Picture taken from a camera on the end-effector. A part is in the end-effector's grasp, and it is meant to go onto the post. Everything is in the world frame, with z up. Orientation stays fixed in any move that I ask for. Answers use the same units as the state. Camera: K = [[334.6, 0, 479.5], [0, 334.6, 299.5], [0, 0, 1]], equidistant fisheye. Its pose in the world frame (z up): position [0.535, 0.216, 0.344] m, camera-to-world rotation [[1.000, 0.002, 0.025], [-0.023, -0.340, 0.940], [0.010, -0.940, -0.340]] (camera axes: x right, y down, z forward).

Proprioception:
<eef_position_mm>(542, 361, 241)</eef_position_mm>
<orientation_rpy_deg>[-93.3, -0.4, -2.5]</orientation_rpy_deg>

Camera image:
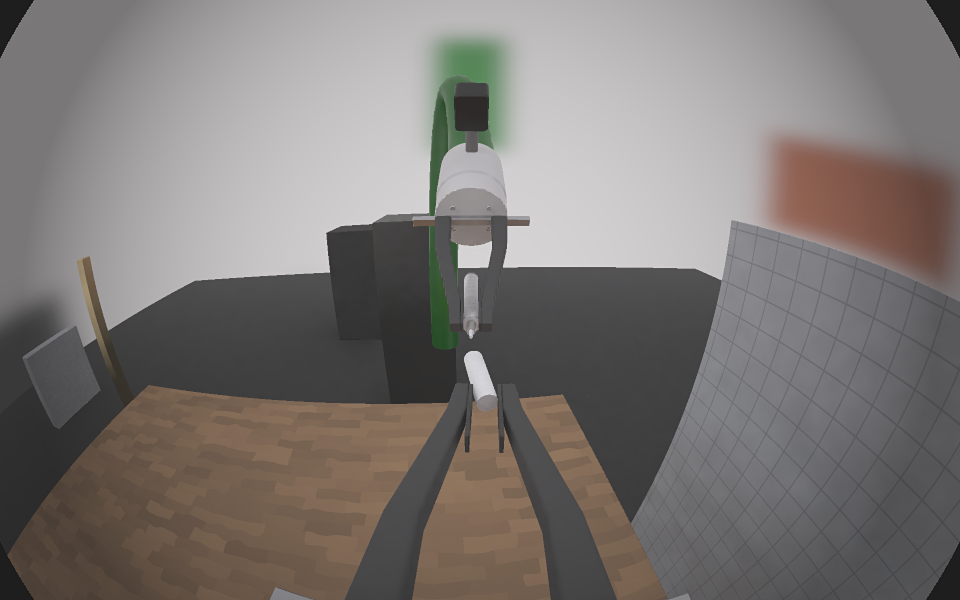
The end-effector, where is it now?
(542, 361, 241)
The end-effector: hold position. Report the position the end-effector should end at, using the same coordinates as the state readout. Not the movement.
(542, 361, 241)
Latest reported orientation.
[-93.3, -0.4, -2.5]
